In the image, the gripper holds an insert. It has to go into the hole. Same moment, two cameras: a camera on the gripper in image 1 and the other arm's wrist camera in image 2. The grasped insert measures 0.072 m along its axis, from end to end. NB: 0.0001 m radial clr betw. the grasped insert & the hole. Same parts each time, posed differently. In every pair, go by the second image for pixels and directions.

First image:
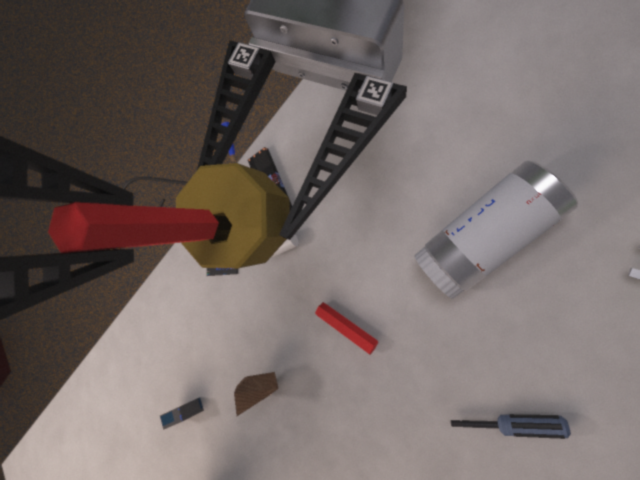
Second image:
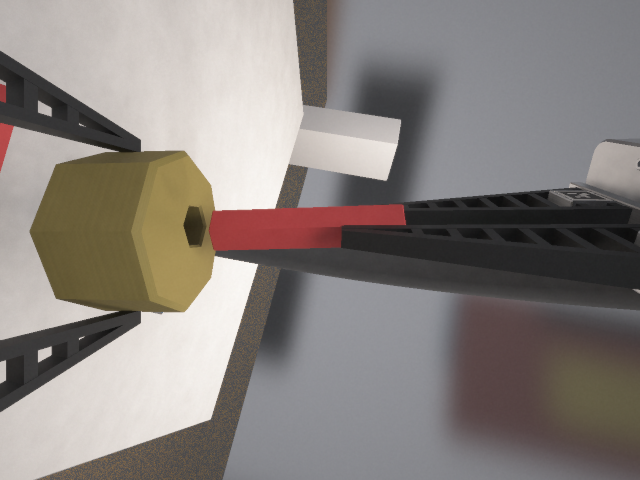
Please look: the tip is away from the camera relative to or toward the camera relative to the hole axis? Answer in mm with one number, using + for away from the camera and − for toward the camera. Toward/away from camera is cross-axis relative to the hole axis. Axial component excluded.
-0.3
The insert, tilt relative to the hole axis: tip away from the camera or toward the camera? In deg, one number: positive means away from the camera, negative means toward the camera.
-1
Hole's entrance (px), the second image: (195, 225)
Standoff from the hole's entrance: 8.9 mm

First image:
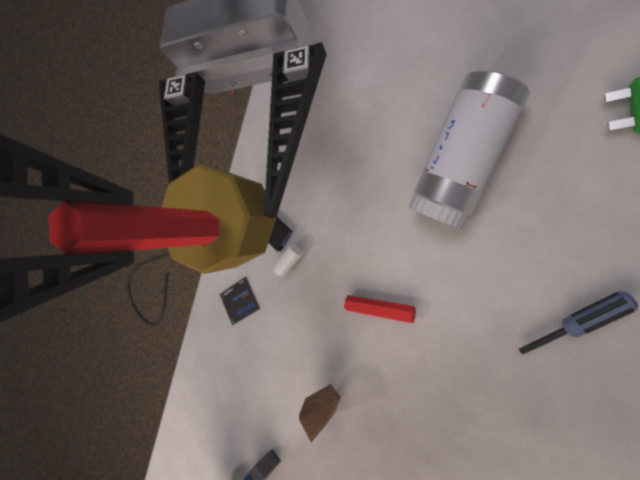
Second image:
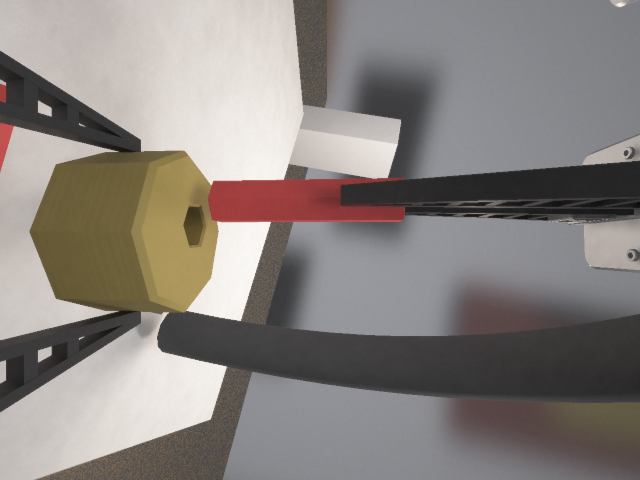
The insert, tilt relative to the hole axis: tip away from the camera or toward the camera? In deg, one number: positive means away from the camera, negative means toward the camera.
0
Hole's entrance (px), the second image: (195, 225)
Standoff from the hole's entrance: 8.8 mm

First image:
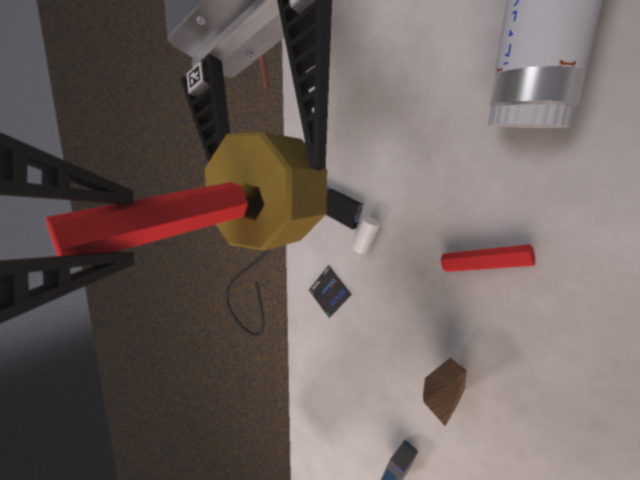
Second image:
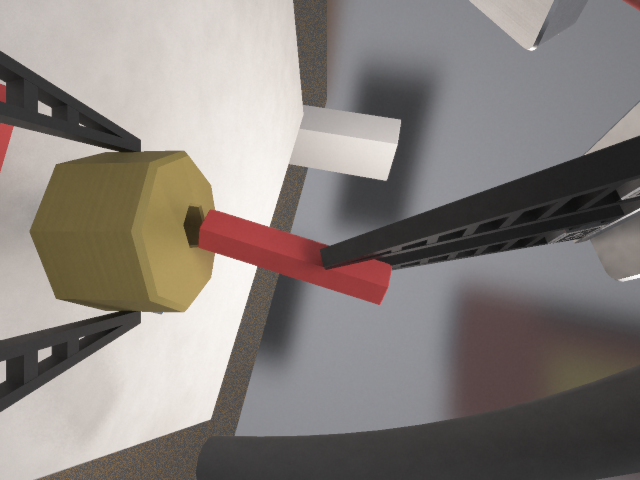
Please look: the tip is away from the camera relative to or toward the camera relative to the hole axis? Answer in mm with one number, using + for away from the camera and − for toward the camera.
-2.0
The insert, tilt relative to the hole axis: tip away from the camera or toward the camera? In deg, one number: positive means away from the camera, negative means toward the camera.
-3
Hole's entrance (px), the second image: (195, 225)
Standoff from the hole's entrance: 5.9 mm
